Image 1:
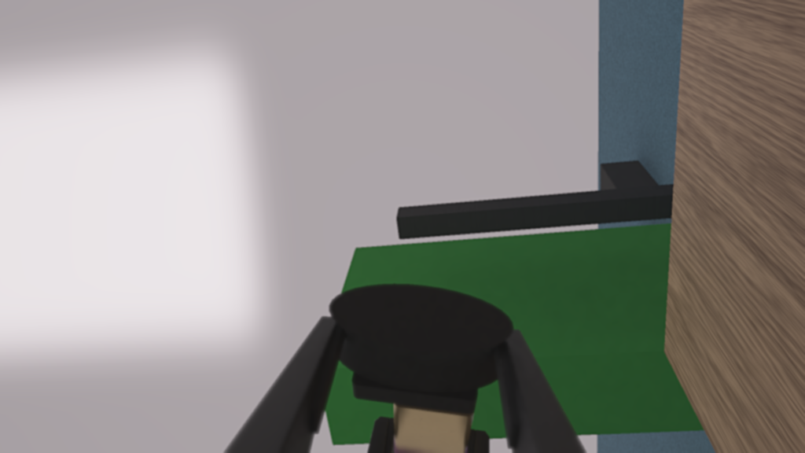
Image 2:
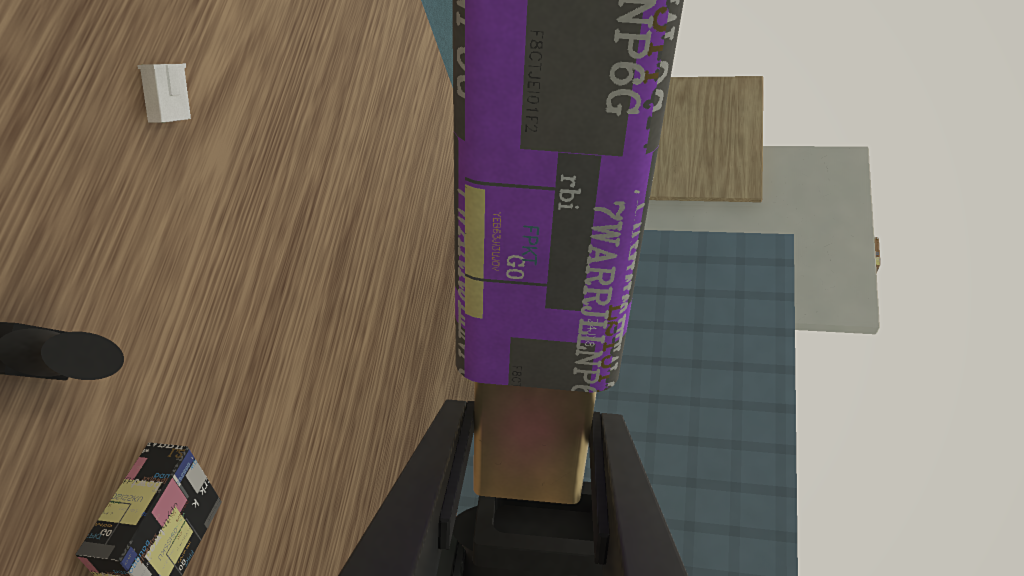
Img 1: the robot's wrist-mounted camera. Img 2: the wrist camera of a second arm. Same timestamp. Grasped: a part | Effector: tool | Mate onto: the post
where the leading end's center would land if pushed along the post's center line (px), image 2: (552, 482)
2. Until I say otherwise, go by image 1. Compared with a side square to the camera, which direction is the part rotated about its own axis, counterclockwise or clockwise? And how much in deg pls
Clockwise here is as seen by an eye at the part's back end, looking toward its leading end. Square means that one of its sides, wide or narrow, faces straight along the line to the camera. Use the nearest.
clockwise, 5°
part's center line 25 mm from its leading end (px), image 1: (419, 325)
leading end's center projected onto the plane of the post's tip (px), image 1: (416, 392)
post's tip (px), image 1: (435, 394)
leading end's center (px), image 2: (548, 513)
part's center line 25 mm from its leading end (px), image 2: (542, 571)
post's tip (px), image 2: (527, 480)
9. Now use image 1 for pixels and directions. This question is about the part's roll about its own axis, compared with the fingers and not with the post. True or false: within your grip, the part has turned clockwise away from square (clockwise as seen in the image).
True
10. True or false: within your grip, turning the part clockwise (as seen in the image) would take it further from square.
True
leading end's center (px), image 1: (417, 373)
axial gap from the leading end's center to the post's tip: 12 mm
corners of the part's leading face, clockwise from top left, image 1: (366, 334), (479, 349), (474, 415), (352, 398)
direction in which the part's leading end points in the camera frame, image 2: [0.04, -0.77, -0.63]
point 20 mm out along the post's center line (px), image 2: (523, 531)
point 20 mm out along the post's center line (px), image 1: (438, 361)
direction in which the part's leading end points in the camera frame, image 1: [0.00, 0.66, 0.75]
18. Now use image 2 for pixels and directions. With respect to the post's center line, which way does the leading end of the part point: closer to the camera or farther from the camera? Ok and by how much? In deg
0°
